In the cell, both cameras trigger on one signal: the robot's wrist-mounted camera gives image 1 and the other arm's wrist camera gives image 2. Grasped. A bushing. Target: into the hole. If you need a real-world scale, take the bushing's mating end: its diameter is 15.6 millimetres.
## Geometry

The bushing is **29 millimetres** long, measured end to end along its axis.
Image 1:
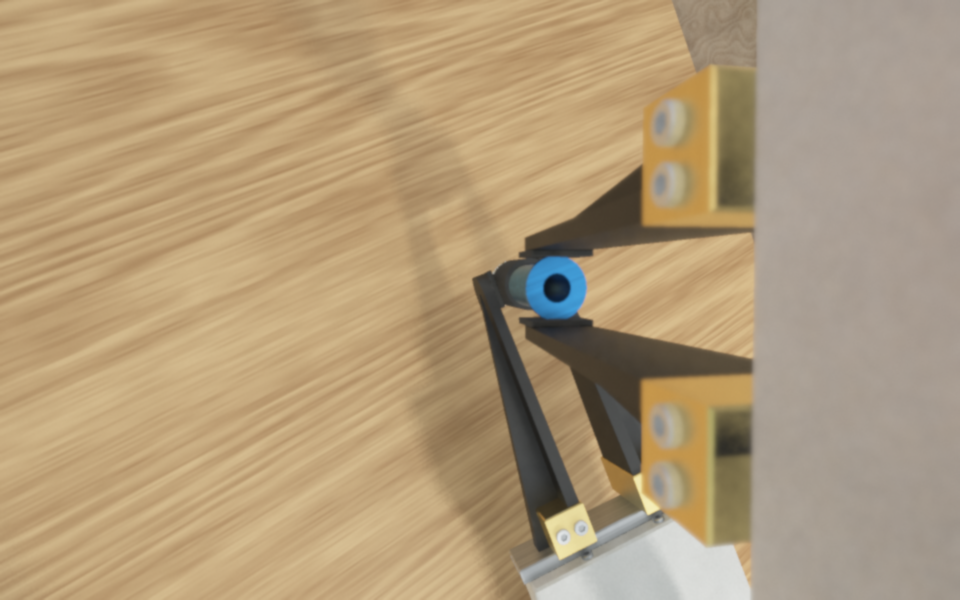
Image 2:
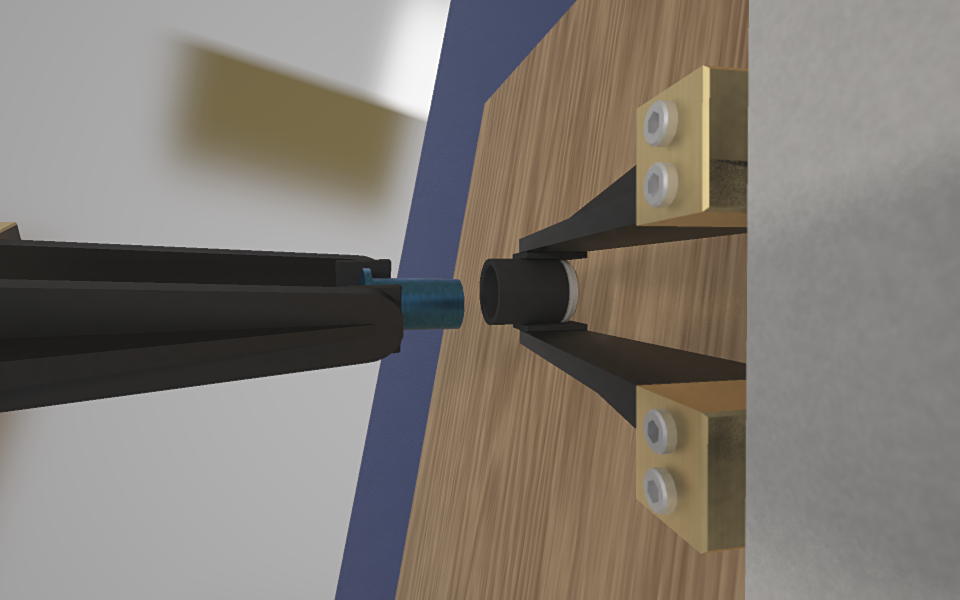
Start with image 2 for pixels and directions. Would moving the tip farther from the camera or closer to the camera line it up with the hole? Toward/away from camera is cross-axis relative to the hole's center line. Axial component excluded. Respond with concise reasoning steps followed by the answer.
Image 2: tip at (457, 304), hole at (489, 292)
Image 1: tip at (528, 285), hole at (530, 284)
Let g be the gap along the axis, d the offset away from image 2's camera, and s the offset downward in image 2
s ≈ 3.6 mm
In image 2 it looks 9.9 mm out along the axis: 0.95 g + 0.31 d = 9.9
In image 1 it looks 0.4 mm across the axis (down is positive): -0.9 d + 0.44 s = 0.4
Solving: g = 10.0 mm, d = 1.3 mm
=> Closer
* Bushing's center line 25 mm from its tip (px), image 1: (552, 287)
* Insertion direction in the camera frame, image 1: [-0.22, -0.03, 0.98]
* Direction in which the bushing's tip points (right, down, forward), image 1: [-0.24, -0.05, 0.97]
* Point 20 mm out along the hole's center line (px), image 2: (426, 292)
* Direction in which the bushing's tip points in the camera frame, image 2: [0.95, 0.00, 0.33]
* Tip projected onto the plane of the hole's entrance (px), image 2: (488, 303)
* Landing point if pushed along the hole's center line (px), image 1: (521, 284)
